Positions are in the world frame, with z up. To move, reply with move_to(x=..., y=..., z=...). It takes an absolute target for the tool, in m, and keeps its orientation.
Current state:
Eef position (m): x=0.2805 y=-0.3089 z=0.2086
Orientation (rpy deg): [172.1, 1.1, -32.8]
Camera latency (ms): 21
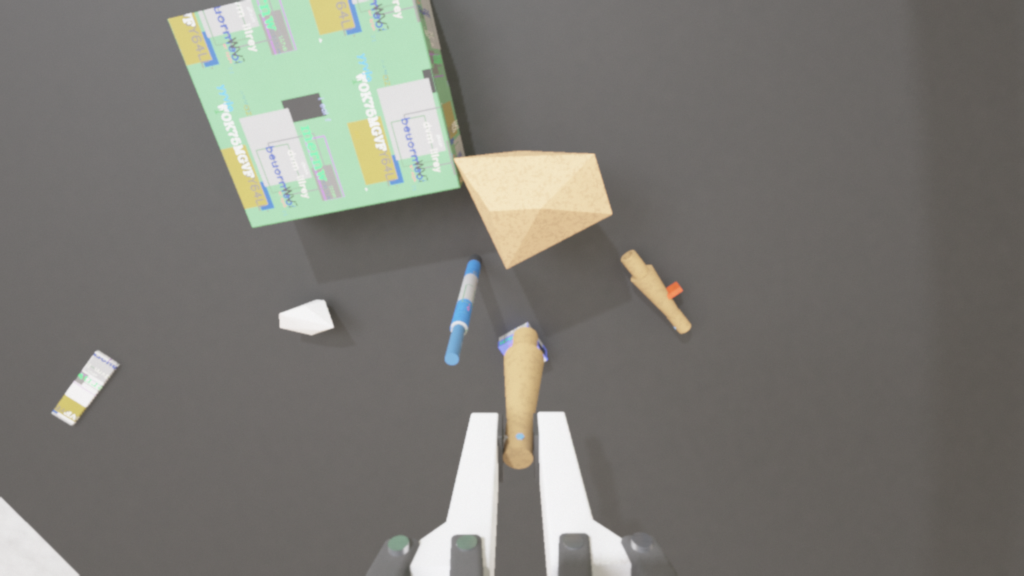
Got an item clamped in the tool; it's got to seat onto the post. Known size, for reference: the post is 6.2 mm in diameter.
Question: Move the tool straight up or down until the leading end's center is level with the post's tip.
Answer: move_to(x=0.2805, y=-0.3089, z=0.2079)

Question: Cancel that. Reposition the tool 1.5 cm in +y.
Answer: move_to(x=0.2805, y=-0.2939, z=0.2086)
